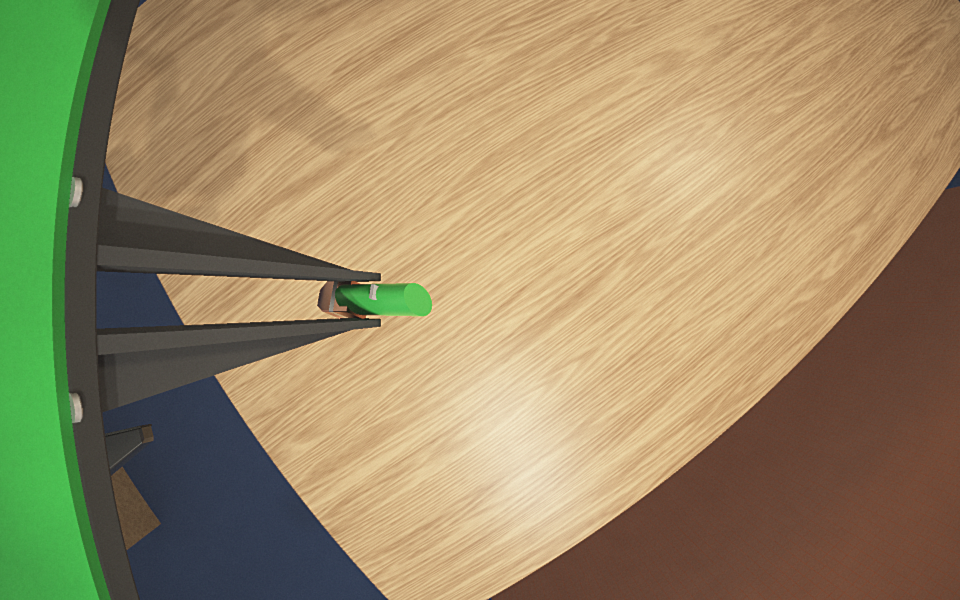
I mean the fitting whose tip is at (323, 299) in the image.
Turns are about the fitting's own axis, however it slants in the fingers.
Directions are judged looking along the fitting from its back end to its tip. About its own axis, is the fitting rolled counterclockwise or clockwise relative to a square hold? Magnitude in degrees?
15° clockwise
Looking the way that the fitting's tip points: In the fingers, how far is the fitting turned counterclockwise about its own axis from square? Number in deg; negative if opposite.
-15
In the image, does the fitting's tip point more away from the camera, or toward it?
Away
